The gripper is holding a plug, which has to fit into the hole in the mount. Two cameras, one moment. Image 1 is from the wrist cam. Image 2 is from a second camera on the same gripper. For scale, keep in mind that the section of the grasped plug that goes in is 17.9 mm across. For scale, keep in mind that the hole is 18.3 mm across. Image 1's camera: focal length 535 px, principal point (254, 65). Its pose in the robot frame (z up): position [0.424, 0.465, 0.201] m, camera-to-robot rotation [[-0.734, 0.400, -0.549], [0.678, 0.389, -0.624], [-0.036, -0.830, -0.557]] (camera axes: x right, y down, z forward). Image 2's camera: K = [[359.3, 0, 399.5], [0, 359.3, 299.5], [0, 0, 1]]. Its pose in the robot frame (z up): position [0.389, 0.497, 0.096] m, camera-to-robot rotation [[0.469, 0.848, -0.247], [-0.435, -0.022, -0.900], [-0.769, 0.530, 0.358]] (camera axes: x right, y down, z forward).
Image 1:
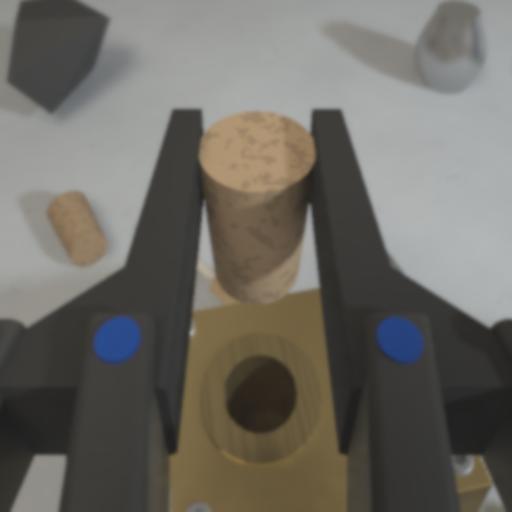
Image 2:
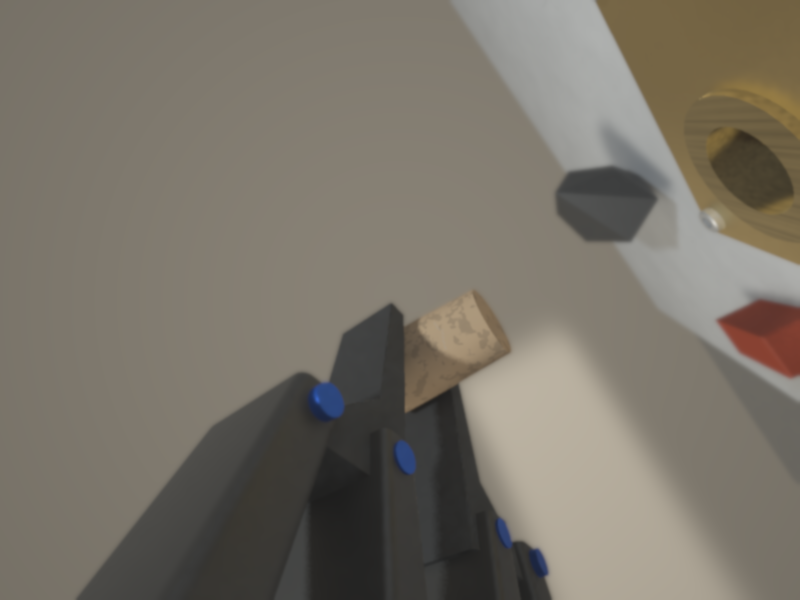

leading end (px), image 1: (256, 265)
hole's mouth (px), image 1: (260, 392)
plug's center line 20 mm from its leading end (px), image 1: (256, 193)
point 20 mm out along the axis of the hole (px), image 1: (257, 349)
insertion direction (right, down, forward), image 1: [0.04, 0.83, 0.56]
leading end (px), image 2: (492, 320)
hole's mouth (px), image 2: (745, 171)
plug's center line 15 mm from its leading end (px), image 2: (436, 351)
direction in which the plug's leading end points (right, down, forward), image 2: [0.79, -0.51, -0.34]
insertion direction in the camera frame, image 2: [0.77, -0.53, -0.36]
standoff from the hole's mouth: 51.3 mm
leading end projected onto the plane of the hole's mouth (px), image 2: (747, 168)
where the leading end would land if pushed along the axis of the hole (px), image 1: (263, 394)
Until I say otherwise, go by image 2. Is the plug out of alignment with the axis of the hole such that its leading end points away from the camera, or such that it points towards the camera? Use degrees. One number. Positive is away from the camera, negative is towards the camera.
+1
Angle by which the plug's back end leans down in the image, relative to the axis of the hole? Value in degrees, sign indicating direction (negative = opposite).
-2
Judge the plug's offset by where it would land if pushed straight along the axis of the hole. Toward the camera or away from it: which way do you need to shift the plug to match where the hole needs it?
Away
